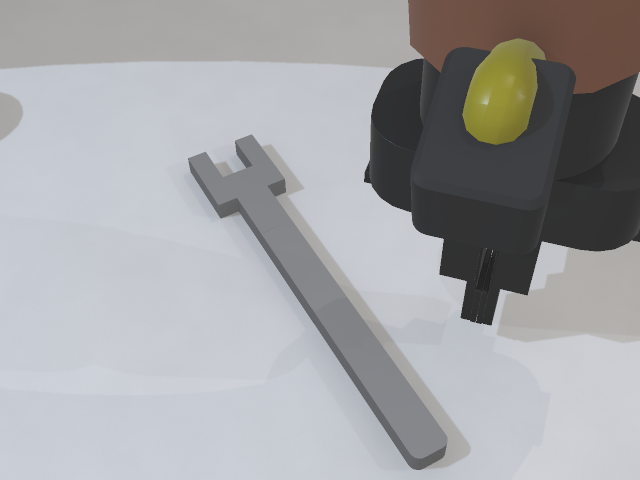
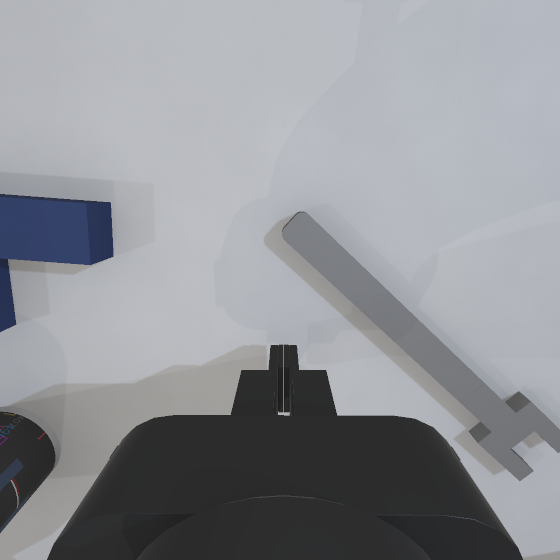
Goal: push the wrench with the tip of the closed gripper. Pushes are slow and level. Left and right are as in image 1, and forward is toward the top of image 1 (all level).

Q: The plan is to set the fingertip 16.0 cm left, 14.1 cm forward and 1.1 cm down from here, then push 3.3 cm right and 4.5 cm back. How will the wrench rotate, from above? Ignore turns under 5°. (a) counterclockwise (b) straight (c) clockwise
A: b
